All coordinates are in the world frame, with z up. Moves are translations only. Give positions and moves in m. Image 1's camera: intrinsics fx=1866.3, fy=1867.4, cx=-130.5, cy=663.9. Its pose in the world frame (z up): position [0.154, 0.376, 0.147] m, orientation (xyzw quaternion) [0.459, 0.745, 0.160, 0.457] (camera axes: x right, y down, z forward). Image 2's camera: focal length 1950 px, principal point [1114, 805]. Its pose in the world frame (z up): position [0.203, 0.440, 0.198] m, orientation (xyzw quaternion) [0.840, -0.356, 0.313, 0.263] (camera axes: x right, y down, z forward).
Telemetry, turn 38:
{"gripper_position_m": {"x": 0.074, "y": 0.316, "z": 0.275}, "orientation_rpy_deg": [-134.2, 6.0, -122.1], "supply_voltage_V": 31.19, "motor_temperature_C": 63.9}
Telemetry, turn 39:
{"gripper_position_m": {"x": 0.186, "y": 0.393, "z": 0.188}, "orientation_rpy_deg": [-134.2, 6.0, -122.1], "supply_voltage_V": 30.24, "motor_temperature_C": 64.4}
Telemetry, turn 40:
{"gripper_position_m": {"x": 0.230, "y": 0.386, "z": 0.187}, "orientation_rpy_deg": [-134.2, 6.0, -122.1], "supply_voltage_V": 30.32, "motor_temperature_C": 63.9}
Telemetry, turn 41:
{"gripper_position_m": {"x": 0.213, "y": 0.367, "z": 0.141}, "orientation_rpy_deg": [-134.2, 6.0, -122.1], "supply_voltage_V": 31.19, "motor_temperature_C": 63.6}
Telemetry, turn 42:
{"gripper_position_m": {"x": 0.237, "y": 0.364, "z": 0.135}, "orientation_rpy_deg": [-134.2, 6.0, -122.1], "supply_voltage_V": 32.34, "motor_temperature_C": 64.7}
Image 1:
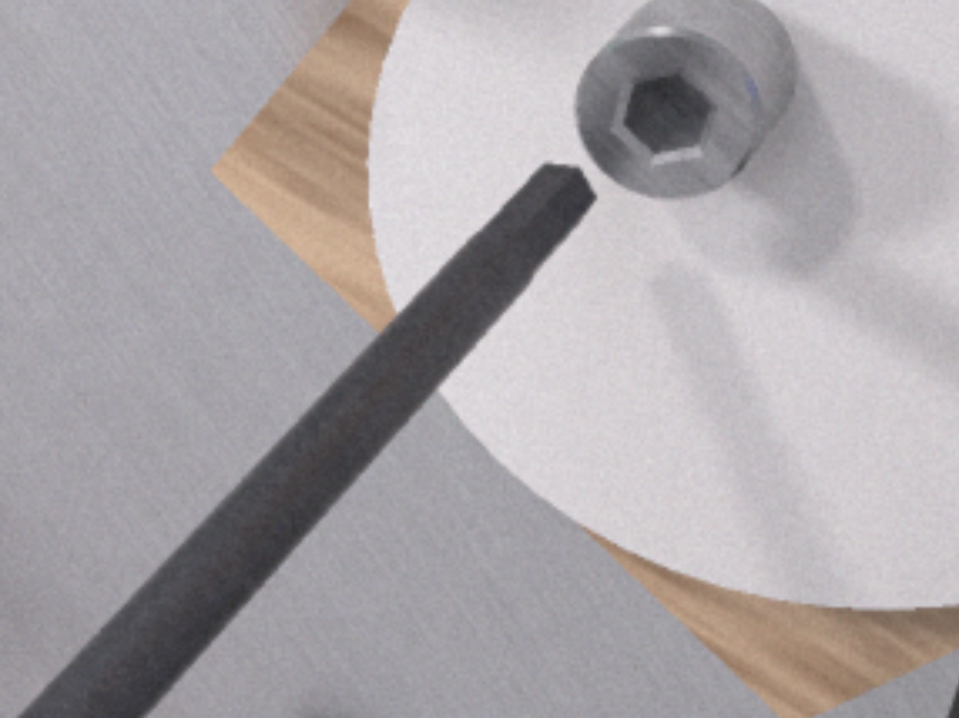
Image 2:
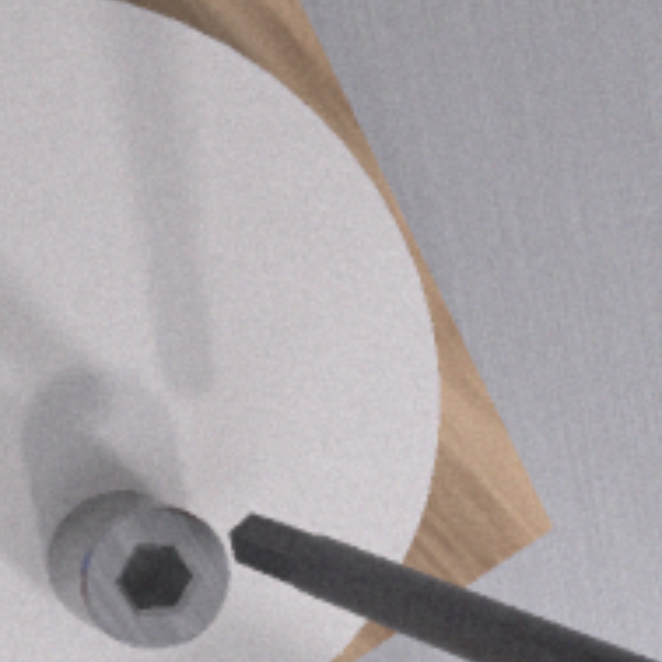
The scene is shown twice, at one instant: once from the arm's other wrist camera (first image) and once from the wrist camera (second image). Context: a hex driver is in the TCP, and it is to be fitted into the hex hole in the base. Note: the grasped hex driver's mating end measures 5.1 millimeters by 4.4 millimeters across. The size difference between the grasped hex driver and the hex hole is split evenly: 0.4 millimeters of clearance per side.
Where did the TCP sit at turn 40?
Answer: {"x": 0.230, "y": 0.386, "z": 0.187}

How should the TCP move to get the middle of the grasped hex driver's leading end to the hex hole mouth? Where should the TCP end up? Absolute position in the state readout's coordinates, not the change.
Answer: {"x": 0.229, "y": 0.367, "z": 0.134}
